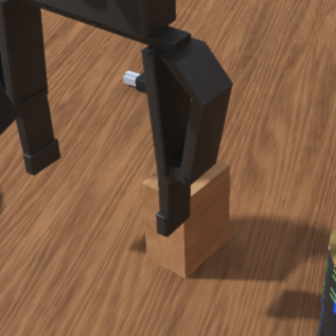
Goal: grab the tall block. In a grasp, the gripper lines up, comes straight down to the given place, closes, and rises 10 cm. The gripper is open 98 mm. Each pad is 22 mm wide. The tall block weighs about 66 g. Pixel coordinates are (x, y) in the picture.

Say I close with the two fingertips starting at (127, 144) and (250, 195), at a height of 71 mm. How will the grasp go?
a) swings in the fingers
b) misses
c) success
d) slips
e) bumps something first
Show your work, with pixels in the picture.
Way in: clear.
Between the pads: nothing. They close 5 mm short of it.
Answer: b
